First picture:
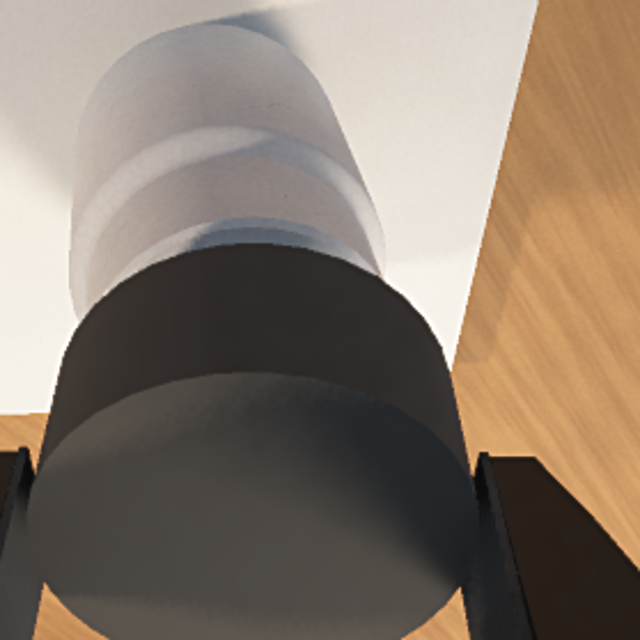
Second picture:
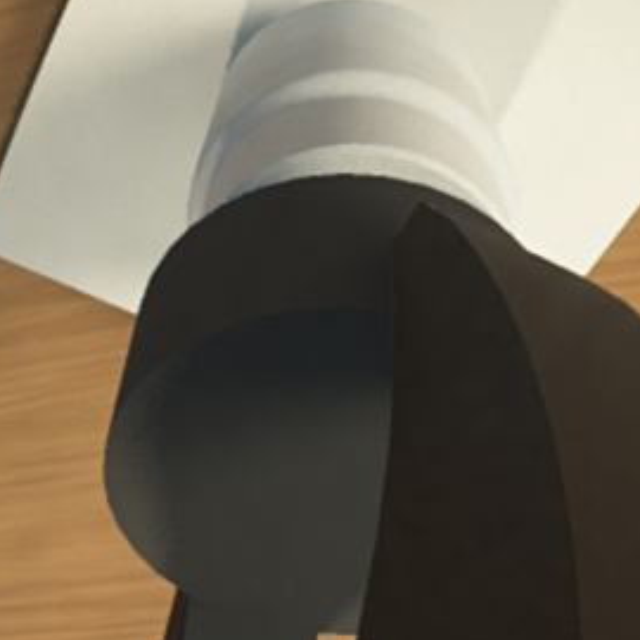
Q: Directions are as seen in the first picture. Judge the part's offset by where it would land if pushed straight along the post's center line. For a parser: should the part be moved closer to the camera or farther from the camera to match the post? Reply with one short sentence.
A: It should be moved farther from the camera.
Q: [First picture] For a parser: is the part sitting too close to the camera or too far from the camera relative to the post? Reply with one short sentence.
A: It is too close to the camera.
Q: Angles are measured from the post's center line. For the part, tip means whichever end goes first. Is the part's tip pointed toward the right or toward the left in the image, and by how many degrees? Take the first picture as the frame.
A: Toward the right, 7°
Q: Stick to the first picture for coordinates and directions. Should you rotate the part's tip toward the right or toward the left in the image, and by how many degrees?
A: Toward the left, 7°
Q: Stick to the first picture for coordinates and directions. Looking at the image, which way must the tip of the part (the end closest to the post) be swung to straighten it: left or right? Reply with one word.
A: left
